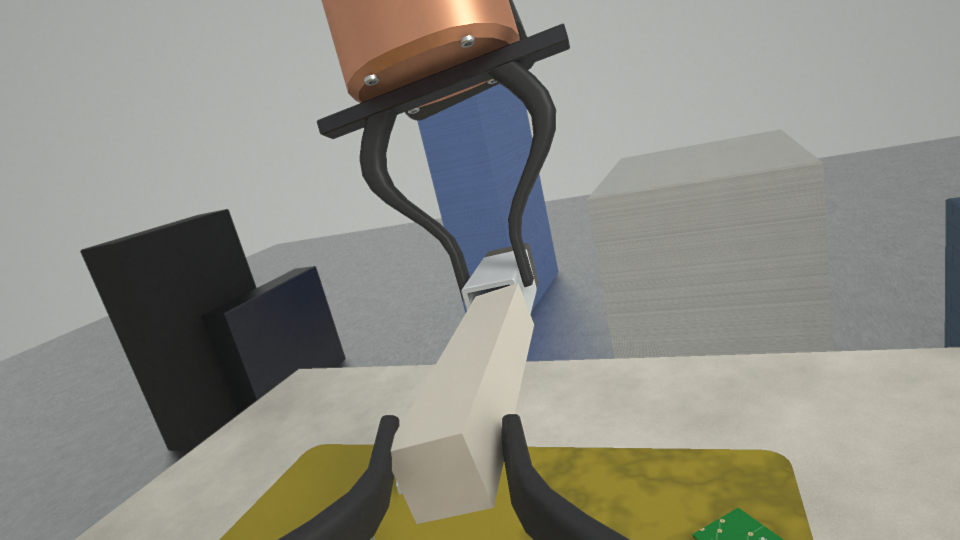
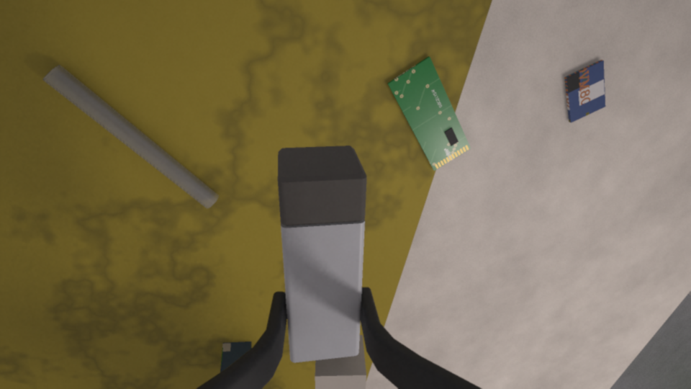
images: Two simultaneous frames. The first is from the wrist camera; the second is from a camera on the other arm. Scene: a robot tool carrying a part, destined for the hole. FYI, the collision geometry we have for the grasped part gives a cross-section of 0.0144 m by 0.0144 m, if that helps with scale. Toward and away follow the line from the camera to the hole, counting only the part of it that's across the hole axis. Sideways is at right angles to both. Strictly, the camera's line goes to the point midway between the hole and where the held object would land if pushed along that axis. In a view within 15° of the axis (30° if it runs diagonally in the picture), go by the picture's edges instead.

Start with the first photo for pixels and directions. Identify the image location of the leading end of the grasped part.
[504, 310]
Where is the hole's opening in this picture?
[494, 309]
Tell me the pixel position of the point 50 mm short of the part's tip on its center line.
[475, 384]
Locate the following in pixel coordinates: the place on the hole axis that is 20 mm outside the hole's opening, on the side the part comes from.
[483, 332]
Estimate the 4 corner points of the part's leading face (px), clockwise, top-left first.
[475, 296], [518, 282], [534, 324], [491, 337]
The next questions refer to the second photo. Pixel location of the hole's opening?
[322, 333]
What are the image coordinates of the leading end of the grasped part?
[340, 354]
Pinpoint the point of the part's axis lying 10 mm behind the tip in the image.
[339, 377]
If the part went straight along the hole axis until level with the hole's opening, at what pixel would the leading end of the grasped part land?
[340, 335]
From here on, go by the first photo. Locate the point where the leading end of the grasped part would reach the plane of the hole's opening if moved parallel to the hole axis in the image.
[507, 302]
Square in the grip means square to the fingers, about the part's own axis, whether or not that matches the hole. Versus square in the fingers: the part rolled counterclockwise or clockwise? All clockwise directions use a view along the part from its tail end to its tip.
Counterclockwise
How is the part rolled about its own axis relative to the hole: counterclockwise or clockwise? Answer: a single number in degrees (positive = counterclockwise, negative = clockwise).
6
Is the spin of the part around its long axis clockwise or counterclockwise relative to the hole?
Counterclockwise
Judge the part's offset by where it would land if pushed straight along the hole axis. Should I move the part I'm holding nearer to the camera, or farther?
I should move it farther.
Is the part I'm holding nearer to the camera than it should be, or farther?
It's nearer than it should be.
